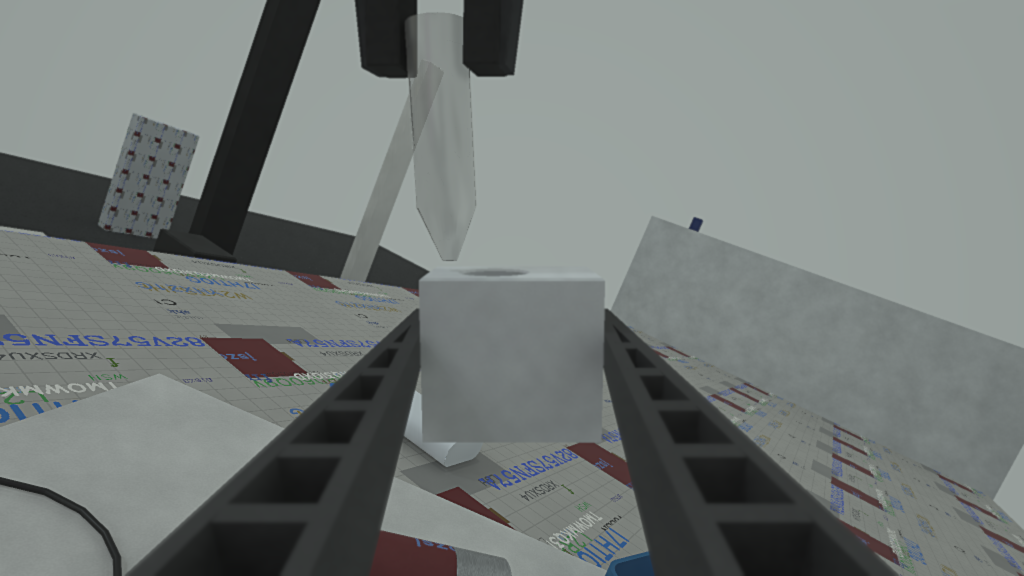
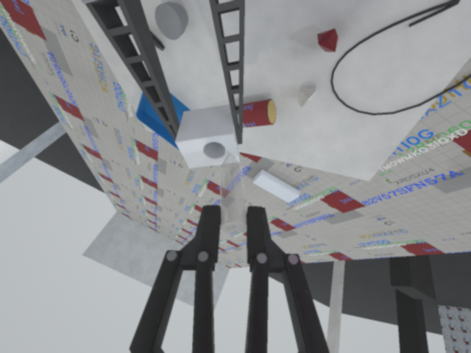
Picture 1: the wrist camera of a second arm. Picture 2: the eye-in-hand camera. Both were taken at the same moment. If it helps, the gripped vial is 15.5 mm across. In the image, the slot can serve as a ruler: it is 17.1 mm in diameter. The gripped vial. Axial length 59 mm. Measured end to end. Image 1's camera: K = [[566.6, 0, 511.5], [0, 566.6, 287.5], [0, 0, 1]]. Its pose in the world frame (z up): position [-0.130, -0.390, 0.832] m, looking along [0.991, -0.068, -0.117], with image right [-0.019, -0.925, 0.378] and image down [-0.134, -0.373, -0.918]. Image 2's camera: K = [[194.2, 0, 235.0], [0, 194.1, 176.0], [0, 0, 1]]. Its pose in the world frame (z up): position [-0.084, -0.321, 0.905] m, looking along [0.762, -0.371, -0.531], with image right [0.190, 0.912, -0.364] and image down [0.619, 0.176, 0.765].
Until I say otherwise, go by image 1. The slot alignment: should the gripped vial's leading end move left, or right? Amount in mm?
right, 11 mm

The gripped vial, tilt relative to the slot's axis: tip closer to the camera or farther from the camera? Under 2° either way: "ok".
ok

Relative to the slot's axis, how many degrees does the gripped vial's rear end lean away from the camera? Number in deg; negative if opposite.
0.8

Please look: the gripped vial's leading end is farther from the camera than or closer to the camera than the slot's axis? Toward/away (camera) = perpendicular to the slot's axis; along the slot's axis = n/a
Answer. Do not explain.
farther

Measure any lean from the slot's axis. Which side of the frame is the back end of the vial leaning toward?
Left

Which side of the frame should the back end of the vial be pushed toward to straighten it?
Right

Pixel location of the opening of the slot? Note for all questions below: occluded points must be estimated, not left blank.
(494, 272)

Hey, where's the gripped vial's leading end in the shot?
(449, 260)

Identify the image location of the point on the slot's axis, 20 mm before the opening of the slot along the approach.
(493, 192)

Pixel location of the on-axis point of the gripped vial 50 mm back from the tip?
(438, 60)

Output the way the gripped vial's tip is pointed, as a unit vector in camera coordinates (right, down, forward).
[0.04, 0.99, 0.12]

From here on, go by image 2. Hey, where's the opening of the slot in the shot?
(214, 151)

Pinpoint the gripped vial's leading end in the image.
(230, 155)

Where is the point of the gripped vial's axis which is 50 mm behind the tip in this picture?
(233, 213)

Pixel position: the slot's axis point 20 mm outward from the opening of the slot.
(212, 170)

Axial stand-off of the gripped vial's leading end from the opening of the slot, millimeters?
3 mm

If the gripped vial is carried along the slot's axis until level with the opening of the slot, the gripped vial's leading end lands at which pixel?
(230, 152)

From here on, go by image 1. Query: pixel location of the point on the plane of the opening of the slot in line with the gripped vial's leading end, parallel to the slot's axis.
(450, 270)
